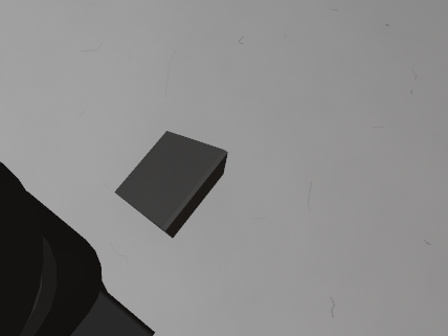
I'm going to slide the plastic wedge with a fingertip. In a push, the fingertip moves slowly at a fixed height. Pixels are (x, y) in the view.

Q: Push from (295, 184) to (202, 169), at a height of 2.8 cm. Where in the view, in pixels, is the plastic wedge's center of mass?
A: (176, 184)

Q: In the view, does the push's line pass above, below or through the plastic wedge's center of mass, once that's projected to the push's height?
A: Above it

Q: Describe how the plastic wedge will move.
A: It slides, and turns counterclockwise by about 20° (seen from above).
